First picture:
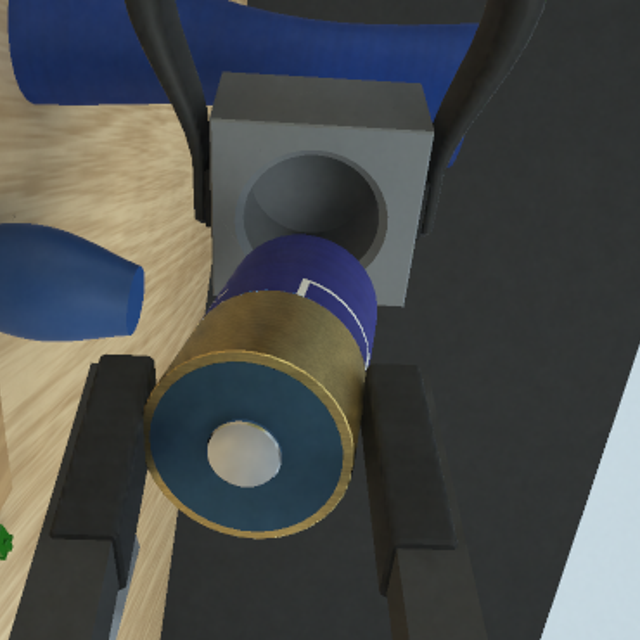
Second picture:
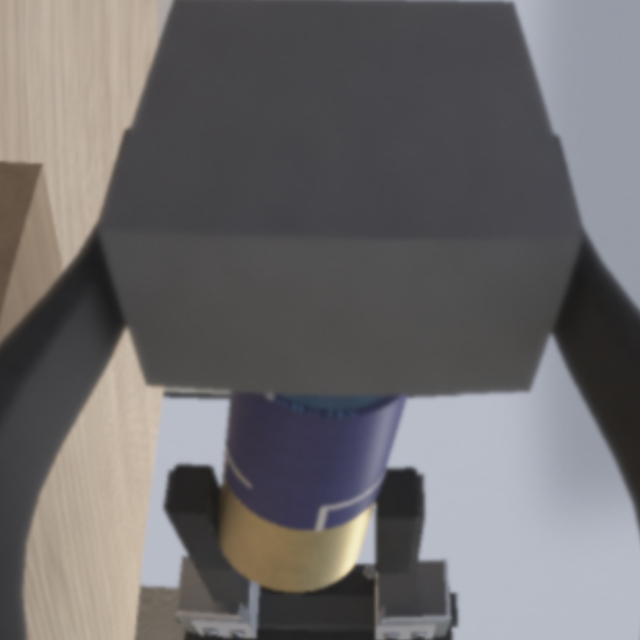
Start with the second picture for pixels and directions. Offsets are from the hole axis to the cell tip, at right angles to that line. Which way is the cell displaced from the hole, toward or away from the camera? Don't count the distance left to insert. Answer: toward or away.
away
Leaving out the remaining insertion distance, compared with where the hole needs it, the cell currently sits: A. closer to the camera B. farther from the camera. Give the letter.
B
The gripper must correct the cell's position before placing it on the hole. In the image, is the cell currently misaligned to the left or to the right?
To the left
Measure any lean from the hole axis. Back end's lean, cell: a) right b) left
b
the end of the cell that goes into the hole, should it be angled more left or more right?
left
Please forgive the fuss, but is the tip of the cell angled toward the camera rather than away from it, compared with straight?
No
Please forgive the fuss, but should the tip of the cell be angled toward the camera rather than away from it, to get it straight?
Yes
